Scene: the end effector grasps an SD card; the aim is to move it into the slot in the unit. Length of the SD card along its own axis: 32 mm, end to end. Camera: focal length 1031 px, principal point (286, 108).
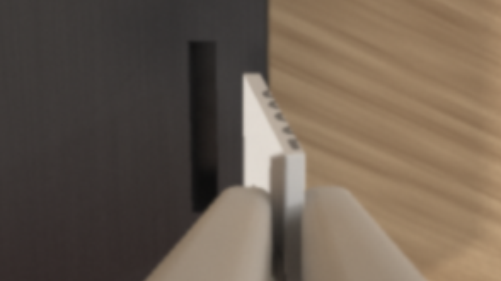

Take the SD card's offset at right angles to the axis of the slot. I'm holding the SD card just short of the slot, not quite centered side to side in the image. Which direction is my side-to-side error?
Rightward.
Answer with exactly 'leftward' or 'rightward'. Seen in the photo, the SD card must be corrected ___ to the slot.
leftward
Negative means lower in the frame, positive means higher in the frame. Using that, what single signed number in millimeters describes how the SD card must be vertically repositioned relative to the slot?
+2 mm
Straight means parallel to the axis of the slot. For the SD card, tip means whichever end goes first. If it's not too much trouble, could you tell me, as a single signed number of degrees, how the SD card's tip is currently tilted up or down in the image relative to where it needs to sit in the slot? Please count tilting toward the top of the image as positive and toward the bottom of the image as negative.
+4.5°
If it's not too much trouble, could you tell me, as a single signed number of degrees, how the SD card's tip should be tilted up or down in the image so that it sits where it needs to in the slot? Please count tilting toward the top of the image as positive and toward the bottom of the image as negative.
-4.5°
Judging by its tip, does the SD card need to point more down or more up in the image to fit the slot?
down
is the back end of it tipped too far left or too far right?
right
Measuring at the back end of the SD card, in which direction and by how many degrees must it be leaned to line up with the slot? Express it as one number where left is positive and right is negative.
+10.0°
